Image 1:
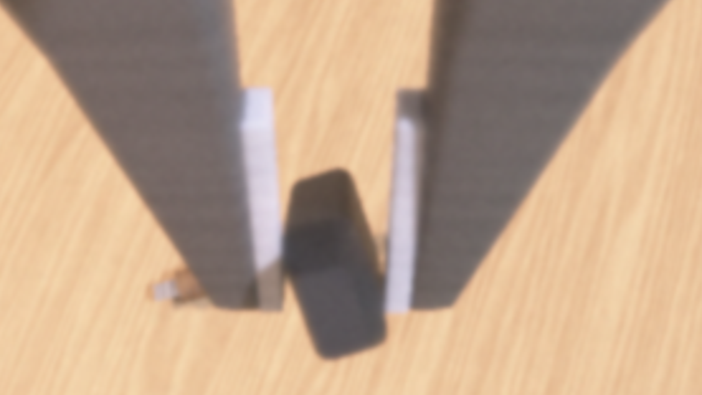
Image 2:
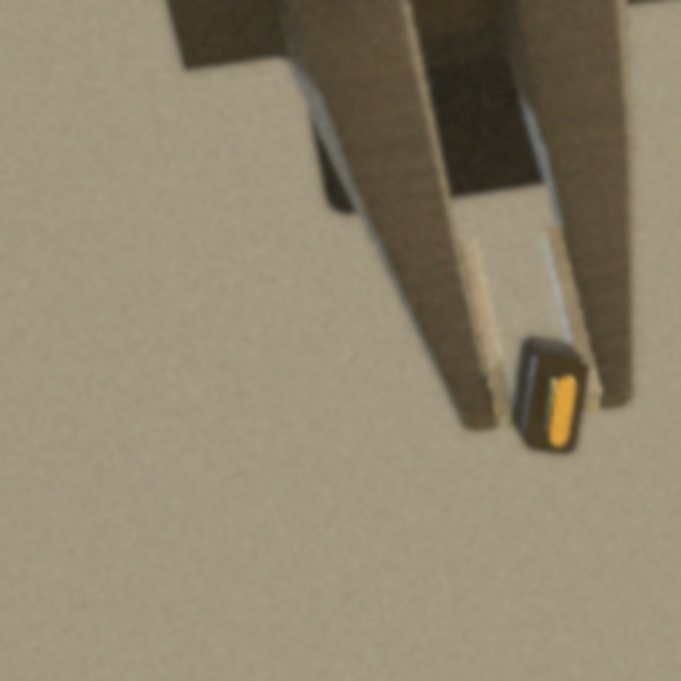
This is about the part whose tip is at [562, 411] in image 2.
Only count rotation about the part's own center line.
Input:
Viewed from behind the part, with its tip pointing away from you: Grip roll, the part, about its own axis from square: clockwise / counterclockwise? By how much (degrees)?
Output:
18° counterclockwise
